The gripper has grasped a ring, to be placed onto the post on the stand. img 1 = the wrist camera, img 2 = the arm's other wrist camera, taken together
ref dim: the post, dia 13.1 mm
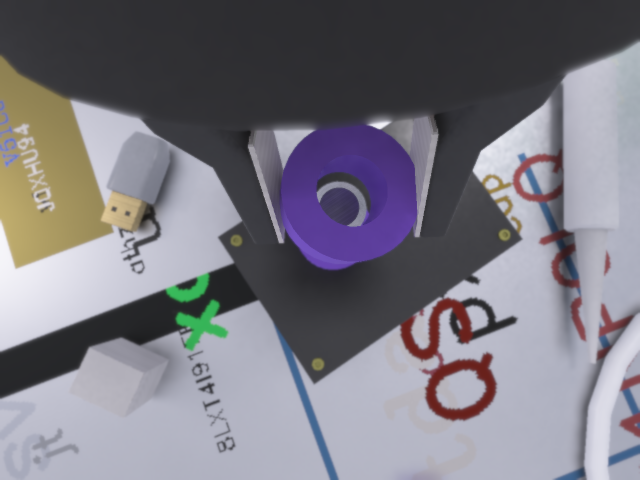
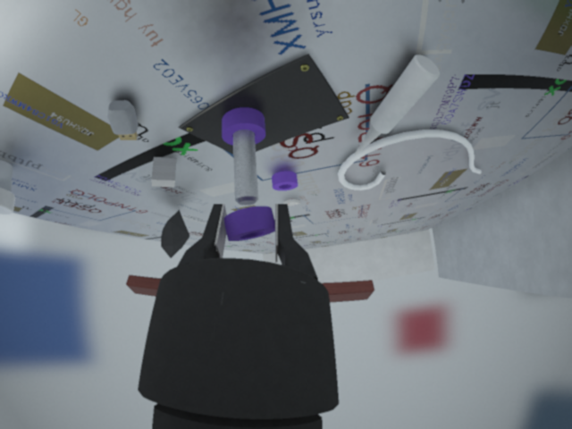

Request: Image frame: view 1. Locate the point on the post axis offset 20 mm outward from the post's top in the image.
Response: (343, 187)
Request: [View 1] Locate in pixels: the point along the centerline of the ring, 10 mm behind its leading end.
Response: (350, 192)
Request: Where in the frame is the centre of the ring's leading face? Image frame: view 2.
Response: (247, 214)
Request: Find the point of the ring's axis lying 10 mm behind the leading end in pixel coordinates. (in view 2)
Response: (251, 231)
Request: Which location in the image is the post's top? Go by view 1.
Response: (339, 207)
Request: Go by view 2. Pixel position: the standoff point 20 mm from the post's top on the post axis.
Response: (249, 239)
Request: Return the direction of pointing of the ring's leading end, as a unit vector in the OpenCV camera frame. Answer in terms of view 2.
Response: [-0.24, -0.94, 0.23]
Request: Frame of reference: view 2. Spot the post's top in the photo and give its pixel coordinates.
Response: (247, 202)
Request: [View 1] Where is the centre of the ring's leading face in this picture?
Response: (340, 202)
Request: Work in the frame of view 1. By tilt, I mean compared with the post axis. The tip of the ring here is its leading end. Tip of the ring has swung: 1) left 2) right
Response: 1
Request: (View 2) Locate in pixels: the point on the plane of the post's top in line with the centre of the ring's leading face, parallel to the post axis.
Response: (247, 203)
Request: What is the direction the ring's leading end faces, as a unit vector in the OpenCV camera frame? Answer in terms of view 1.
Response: [-0.14, 0.10, 0.98]
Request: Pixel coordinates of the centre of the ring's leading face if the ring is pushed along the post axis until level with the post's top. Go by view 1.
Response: (339, 207)
